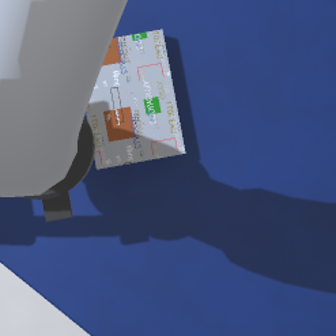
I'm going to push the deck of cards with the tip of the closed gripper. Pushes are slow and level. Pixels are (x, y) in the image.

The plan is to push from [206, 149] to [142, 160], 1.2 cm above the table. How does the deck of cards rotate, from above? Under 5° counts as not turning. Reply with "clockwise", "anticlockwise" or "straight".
clockwise
